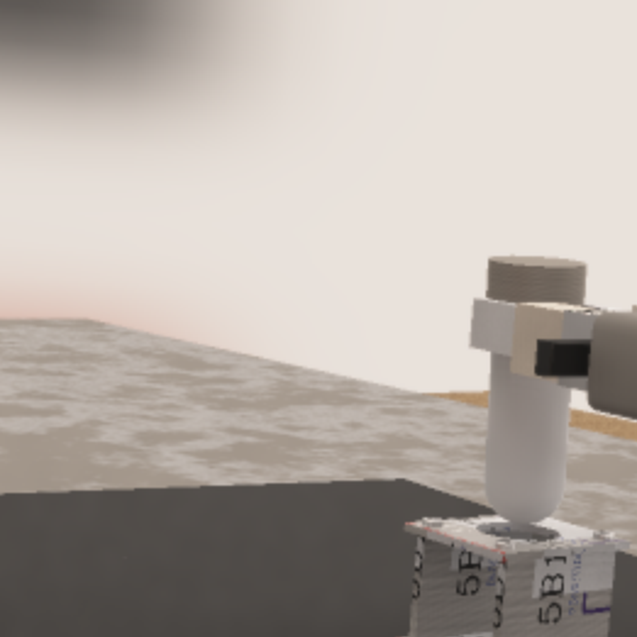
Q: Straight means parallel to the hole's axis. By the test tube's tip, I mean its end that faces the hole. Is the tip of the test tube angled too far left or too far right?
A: Too far right
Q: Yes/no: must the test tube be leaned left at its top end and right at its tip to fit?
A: no
